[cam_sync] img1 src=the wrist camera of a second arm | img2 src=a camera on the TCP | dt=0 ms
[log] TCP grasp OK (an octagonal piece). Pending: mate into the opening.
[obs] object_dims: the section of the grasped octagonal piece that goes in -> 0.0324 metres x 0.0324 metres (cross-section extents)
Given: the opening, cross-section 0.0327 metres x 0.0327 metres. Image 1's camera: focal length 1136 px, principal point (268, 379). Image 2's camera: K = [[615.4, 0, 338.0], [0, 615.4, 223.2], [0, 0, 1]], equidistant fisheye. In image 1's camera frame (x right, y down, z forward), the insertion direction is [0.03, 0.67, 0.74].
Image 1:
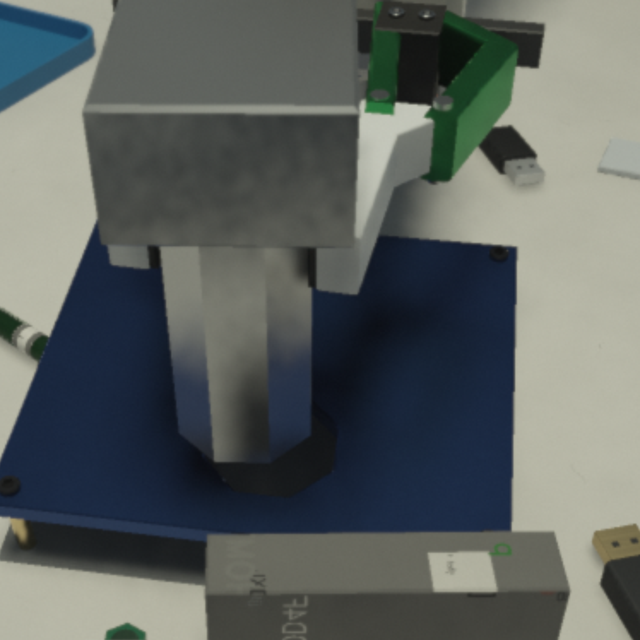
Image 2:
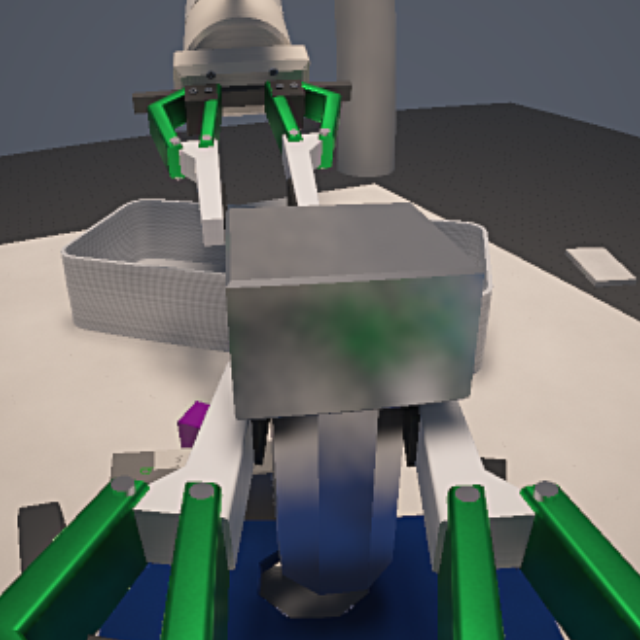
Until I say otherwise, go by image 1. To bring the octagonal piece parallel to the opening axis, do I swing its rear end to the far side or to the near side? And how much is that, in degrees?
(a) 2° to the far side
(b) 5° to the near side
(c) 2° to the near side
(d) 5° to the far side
b
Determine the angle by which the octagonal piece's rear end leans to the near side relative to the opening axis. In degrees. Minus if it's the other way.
-5
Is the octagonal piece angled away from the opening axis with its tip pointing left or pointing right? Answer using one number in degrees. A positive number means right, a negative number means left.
-1
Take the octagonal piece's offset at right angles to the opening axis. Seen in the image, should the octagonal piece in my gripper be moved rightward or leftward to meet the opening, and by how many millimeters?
Rightward, 6.2 mm
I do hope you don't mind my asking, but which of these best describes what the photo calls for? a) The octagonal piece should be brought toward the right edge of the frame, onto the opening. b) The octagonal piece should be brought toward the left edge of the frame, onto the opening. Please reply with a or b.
a
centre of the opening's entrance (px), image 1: (272, 441)
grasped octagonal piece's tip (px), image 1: (246, 415)
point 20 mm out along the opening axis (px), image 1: (270, 389)
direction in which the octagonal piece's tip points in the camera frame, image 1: [0.02, 0.73, 0.68]
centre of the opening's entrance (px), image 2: (313, 577)
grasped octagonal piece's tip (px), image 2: (333, 552)
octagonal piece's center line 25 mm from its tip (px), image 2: (334, 492)
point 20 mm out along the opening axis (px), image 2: (312, 530)
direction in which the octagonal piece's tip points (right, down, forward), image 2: [-0.01, 0.95, 0.30]
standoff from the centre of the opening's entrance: 10.3 mm
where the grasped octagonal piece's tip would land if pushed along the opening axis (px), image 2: (333, 575)
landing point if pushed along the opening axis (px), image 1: (247, 440)
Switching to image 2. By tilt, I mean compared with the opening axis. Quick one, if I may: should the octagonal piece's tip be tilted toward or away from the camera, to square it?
Toward
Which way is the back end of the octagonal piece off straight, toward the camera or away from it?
Toward the camera, by 5°.
